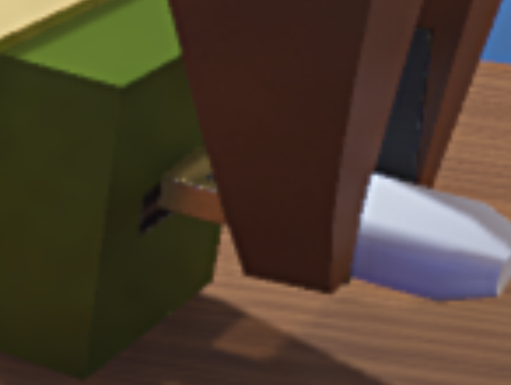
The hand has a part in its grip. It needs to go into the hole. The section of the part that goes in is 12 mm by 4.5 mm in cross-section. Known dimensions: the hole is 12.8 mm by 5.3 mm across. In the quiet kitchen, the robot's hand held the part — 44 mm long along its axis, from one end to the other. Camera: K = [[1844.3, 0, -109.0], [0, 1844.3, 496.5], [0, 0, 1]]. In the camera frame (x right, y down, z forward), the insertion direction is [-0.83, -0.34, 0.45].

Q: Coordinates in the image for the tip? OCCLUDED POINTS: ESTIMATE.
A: [177, 175]

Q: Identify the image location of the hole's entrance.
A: [164, 199]

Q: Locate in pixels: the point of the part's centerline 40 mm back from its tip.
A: [477, 256]

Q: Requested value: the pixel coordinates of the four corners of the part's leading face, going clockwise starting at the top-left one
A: [160, 175], [197, 144], [193, 175], [156, 207]

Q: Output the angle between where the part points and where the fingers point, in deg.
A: 95°

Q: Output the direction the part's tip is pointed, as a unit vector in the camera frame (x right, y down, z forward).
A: [-0.86, -0.32, 0.40]

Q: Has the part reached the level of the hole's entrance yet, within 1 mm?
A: Yes

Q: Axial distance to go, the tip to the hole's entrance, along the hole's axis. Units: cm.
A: 0.05 cm

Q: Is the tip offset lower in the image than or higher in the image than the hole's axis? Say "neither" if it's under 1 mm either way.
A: Higher

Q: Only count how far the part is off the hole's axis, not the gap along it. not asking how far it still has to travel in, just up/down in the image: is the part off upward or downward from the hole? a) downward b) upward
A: b

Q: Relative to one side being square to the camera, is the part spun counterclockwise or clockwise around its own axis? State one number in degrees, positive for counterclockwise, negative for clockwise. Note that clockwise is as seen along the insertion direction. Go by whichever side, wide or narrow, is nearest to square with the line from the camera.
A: +25

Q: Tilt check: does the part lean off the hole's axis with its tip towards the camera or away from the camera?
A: Towards
